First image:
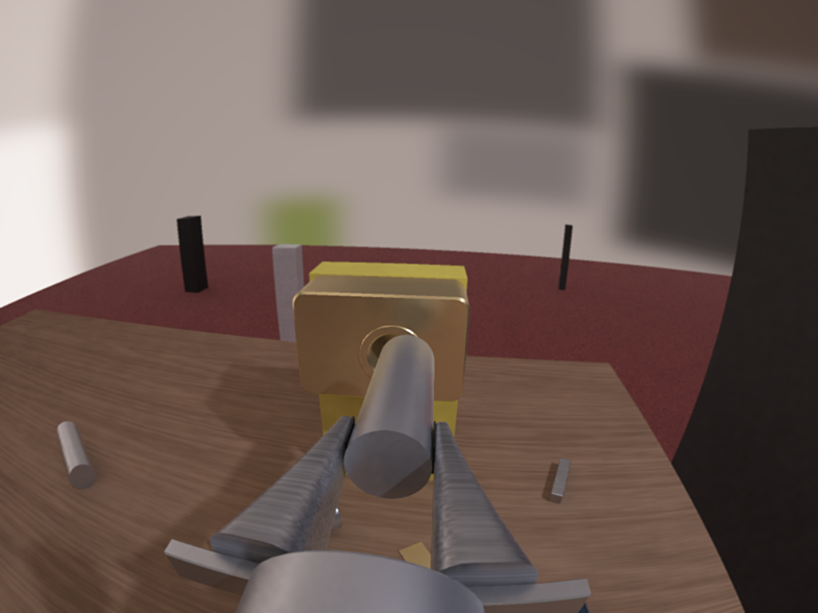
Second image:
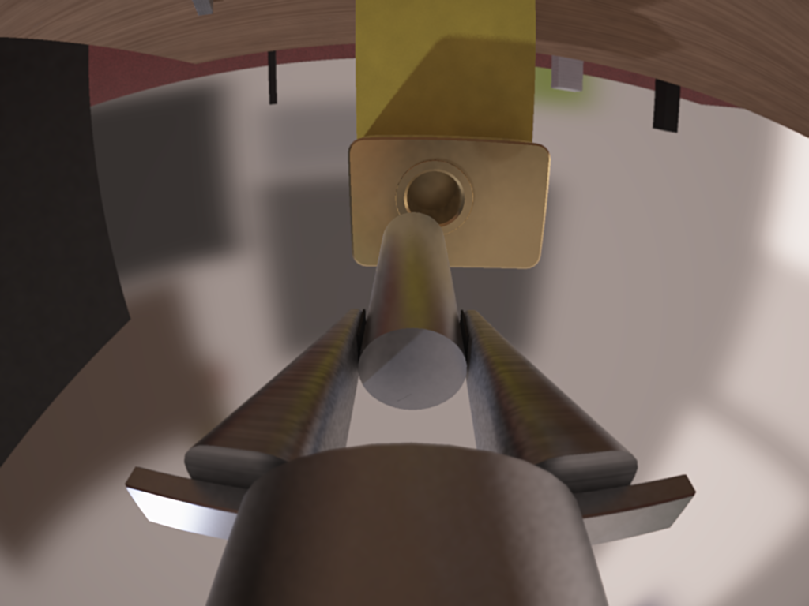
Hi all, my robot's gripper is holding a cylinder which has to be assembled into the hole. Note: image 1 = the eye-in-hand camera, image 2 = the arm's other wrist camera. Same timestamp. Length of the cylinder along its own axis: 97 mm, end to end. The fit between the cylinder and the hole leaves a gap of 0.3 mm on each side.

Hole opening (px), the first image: (392, 356)
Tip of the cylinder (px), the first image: (406, 360)
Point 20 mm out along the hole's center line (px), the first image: (389, 371)
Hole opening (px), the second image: (434, 198)
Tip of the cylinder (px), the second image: (413, 241)
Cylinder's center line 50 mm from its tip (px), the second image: (413, 291)
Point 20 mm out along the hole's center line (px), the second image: (436, 206)
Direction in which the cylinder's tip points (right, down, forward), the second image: [0.02, -0.52, 0.86]
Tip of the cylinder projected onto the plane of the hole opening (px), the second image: (413, 224)
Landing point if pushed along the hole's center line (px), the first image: (410, 336)
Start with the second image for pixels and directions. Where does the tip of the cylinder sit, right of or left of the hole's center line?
Left
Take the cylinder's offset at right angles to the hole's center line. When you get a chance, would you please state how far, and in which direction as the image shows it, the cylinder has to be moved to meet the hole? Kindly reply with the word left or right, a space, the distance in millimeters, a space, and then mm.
right 11.6 mm
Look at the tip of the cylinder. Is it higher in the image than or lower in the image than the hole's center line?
Lower
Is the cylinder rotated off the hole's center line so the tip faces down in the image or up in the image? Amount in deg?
Up, 4.7 deg
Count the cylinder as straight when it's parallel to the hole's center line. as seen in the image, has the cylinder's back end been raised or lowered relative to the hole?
it's been lowered.
